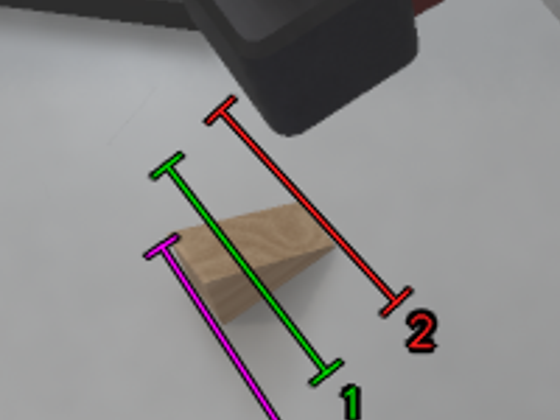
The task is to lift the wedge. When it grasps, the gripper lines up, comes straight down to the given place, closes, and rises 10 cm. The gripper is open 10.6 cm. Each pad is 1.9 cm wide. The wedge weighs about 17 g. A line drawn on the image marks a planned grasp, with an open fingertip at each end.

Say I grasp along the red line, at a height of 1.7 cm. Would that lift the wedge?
No.
